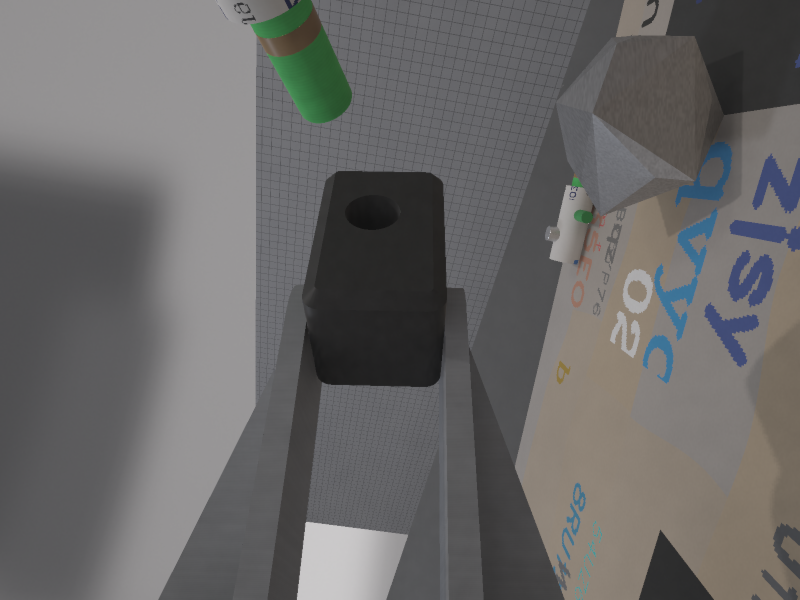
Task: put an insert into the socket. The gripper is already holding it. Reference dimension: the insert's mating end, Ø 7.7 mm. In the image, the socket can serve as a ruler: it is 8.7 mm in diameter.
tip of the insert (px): (327, 103)
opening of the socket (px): (372, 211)
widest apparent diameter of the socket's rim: 55 px
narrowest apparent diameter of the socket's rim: 35 px
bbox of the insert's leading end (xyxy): [301, 83, 353, 124]
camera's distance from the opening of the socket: 9.0 cm
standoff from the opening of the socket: 17.1 mm
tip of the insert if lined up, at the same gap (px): (367, 112)
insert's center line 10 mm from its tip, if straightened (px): (319, 29)
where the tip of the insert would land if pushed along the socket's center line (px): (337, 202)
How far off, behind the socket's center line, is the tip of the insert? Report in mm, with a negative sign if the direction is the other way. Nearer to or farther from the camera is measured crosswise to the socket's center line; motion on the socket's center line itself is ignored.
2.9
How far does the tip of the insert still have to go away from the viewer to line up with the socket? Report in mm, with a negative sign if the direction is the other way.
-2.9
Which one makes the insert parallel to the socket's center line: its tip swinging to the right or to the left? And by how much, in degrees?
left, 17 degrees
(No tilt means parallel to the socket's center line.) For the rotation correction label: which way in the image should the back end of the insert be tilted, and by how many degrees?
Right, 17°
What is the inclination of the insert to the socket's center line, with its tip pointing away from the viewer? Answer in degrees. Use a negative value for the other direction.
12
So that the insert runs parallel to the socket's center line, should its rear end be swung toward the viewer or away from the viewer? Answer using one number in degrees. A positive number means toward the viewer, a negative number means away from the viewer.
-12
